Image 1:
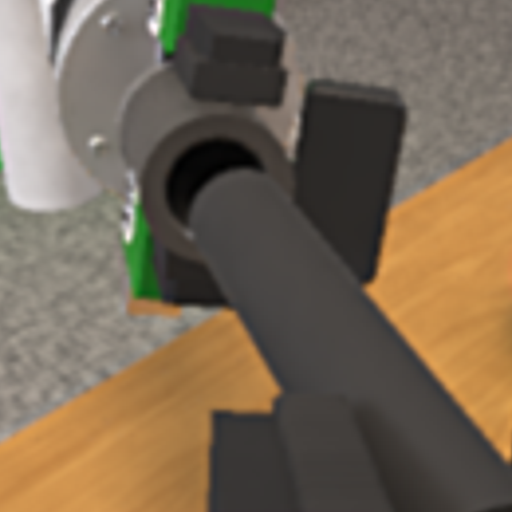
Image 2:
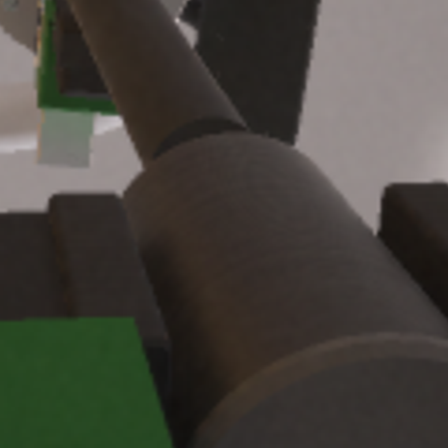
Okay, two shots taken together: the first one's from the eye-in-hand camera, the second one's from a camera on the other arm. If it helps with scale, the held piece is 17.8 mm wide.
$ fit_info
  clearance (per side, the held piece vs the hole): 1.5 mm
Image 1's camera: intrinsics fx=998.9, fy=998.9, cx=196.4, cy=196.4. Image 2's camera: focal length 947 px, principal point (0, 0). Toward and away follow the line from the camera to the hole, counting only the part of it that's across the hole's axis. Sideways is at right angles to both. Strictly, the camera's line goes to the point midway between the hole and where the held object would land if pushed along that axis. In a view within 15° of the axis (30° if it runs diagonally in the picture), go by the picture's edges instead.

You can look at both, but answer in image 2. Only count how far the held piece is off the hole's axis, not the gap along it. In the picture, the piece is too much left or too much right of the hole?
Too much right

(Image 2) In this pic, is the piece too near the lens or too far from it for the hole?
Too far

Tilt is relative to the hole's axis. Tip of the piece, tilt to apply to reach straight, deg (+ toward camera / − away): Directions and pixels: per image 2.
8.4°

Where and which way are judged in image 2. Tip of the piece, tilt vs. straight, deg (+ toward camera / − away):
-8.4°
